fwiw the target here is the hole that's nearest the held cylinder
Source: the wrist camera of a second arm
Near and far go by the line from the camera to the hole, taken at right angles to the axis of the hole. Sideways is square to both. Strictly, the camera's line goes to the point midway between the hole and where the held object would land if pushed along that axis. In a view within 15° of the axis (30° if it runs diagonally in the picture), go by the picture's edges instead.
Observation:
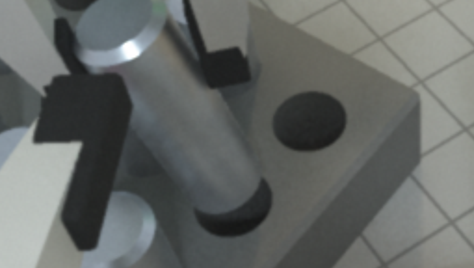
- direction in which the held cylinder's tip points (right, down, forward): [0.27, 0.58, 0.77]
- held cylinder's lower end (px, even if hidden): [226, 182]
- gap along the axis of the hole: 5.6 mm

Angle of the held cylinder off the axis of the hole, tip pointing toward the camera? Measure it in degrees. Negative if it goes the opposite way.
4

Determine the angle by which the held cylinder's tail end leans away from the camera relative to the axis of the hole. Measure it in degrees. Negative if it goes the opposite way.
4
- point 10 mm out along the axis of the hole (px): [225, 181]
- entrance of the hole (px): [233, 202]

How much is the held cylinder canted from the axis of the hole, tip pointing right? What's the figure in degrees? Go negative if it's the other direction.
9

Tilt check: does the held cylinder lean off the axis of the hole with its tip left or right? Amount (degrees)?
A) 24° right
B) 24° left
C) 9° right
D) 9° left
C
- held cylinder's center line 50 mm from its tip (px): [139, 56]

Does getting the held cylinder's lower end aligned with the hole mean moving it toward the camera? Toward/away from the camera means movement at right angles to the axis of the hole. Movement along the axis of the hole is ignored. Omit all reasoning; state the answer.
yes

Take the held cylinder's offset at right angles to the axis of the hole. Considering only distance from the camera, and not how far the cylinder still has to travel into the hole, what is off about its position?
It is too far from the camera
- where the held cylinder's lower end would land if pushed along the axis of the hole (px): [230, 194]
